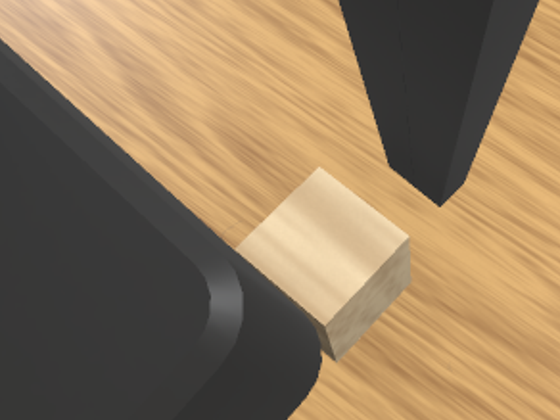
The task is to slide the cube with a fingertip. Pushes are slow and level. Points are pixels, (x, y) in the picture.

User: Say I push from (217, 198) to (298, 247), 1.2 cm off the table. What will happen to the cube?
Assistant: It slides along with almost no turn.
